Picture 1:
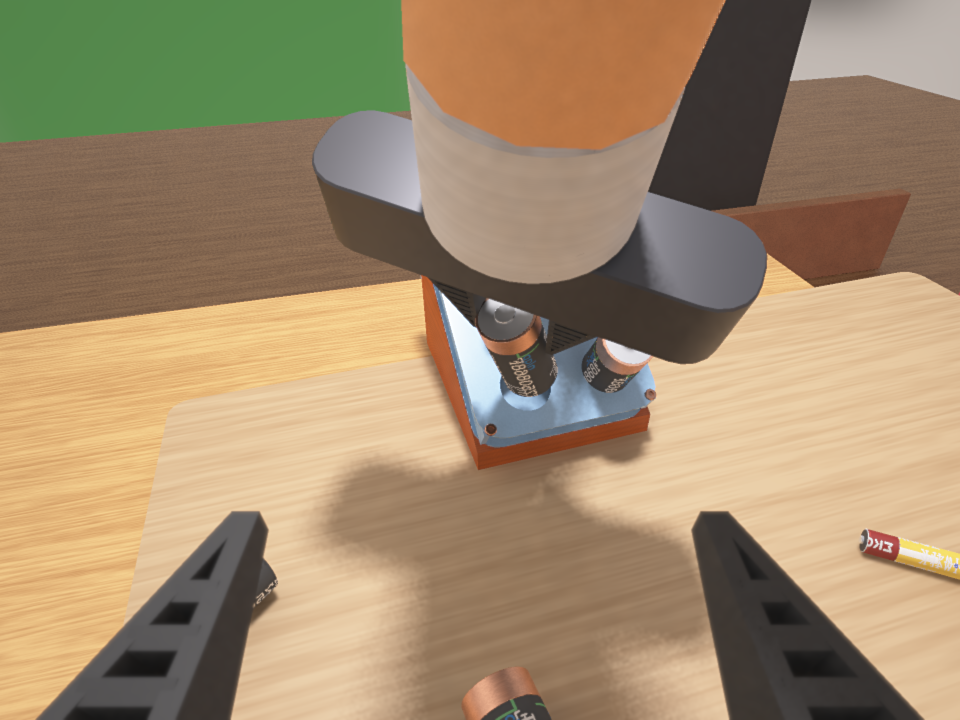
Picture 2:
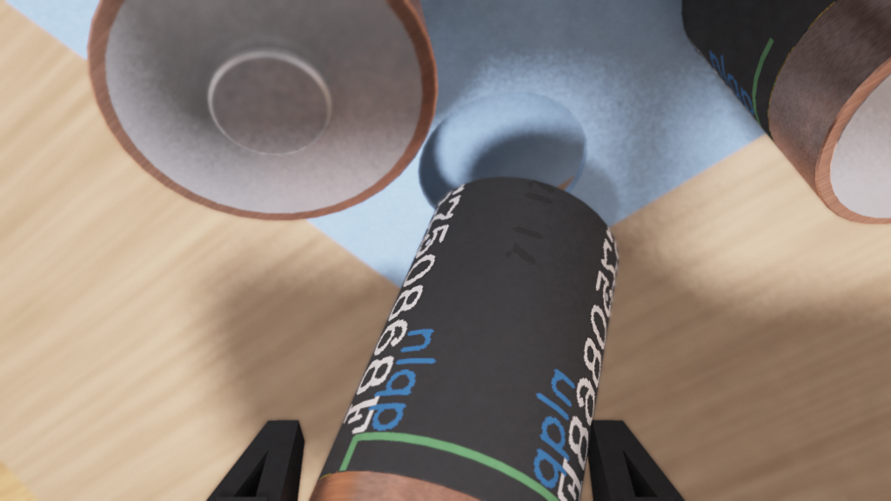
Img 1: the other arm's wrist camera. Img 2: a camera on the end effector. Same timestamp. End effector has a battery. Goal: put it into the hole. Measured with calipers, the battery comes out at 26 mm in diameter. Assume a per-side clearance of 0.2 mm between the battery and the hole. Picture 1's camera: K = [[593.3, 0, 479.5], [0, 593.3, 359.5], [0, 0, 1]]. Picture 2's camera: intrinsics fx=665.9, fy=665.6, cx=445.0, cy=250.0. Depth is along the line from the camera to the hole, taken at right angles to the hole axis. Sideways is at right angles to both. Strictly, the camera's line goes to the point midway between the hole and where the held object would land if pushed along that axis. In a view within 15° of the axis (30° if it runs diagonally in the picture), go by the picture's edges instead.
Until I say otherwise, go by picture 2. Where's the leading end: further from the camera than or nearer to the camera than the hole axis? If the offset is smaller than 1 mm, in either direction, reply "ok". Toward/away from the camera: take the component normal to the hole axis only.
ok
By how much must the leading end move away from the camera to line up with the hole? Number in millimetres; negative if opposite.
-0.4
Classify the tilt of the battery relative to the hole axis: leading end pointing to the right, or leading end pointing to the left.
Right
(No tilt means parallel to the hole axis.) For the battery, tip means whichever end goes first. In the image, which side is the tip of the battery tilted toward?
Right
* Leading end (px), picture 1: (530, 372)
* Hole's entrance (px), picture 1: (525, 385)
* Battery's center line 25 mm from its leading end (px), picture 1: (519, 346)
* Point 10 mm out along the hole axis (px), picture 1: (529, 378)
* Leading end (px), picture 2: (521, 248)
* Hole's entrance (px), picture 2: (503, 166)
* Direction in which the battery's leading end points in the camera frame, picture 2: [0.28, -0.71, 0.64]
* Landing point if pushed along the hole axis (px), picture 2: (497, 170)
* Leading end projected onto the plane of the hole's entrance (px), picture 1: (523, 386)
